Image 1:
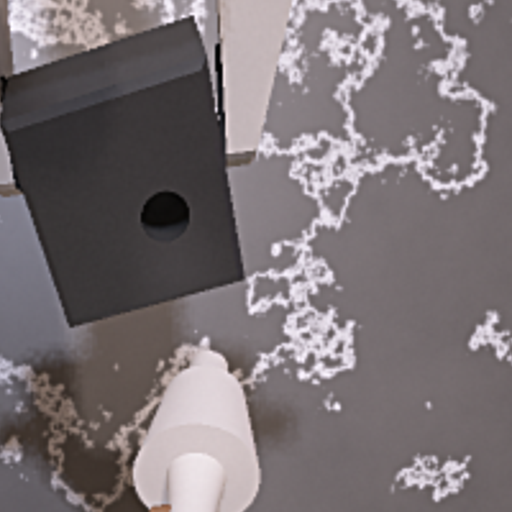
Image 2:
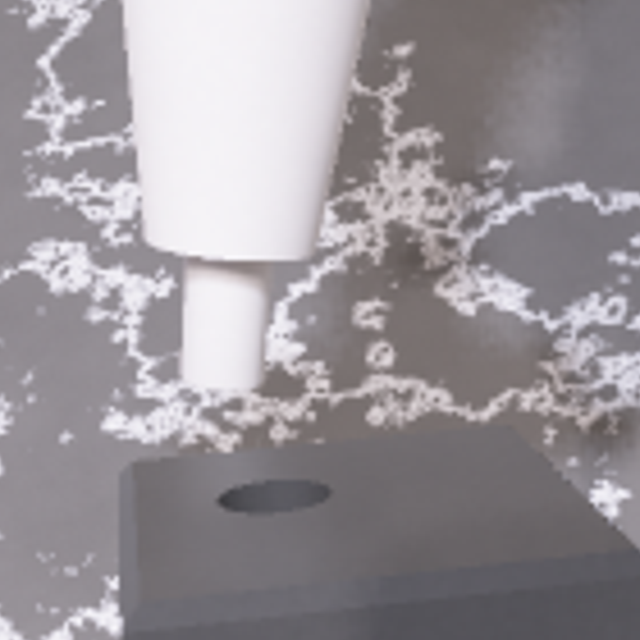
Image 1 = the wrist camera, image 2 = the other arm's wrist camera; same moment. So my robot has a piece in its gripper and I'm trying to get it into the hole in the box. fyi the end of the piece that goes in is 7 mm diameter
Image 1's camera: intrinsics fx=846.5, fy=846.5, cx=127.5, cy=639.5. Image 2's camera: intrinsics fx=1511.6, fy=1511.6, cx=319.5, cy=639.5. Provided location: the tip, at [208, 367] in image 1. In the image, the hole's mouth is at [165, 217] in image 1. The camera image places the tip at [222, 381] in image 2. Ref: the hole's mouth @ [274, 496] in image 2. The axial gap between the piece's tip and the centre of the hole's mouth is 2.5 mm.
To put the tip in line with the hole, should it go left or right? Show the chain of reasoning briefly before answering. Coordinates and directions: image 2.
Tip at [222, 381], hole at [274, 496]
Gap along the axis ≈ 2.5 mm
Pushed straight in, it lands at [225, 410]
Its miss has a component of 41.3 px left
Scale that way ≈ 13.14 px/mm
Offset = 41.3 / 13.14 = 3.1 mm
Answer: right
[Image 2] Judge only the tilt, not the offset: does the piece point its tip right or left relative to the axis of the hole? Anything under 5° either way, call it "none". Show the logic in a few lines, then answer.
Tip at [222, 381]
20 mm back along its center line: [237, 130]
If it were straight, that would be at [199, 129]
The difference has a component of 38.1 px right
At about 12.75 px/mm, that's 38.1 / 12.75 = 3.0 mm
Its back end leans asin(3.0 / 20) = 9° that way, so its tip points left
Answer: left
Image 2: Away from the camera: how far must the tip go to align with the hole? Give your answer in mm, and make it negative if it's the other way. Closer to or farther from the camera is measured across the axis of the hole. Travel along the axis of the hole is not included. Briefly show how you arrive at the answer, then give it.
Image 2: tip at [222, 381], hole at [274, 496]
Image 1: tip at [208, 367], hole at [165, 217]
Let g be the gap along the axis, d the offset away from image 2's camera, and s the offset to the right in image 2
s ≈ -3.1 mm
In image 2 it looks 9.9 mm out along the axis: 0.96 g + 0.28 d = 9.9
In image 1 it looks 25.3 mm out along the axis: 0.37 g + 0.93 d + 0.02 s = 25.3
Solving: g = 2.7 mm, d = 26.2 mm
Answer: -26.2
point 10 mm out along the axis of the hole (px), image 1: [169, 244]
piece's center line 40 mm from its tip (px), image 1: [192, 509]
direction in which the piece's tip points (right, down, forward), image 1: [0.12, -0.74, 0.66]
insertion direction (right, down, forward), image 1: [-0.03, -0.74, 0.67]
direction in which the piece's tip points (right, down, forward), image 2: [-0.08, 0.91, 0.40]
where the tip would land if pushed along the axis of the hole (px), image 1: [207, 360]
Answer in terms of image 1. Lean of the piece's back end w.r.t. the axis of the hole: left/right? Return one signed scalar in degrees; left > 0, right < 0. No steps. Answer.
9
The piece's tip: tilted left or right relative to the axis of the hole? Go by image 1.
right
